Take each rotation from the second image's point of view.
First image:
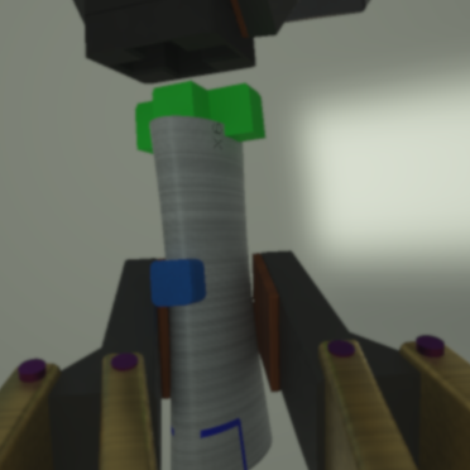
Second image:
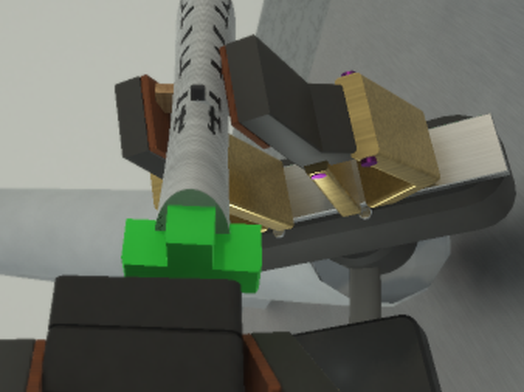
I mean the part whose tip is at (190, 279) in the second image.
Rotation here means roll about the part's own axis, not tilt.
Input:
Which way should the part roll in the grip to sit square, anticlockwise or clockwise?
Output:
Anticlockwise
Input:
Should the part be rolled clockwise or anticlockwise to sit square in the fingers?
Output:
Anticlockwise
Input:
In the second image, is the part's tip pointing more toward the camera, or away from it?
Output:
Toward
